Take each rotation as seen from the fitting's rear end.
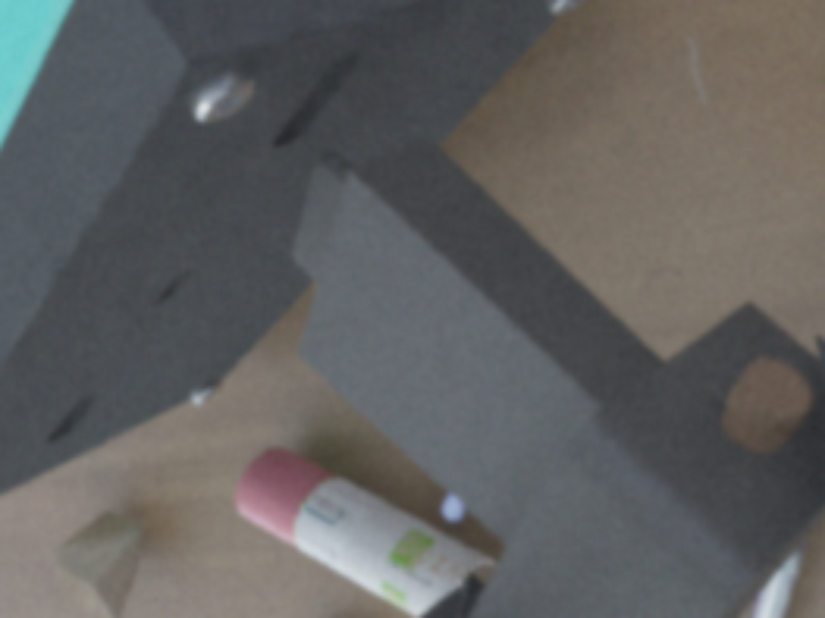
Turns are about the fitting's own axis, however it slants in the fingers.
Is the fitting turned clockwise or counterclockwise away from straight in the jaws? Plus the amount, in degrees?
counterclockwise, 29°
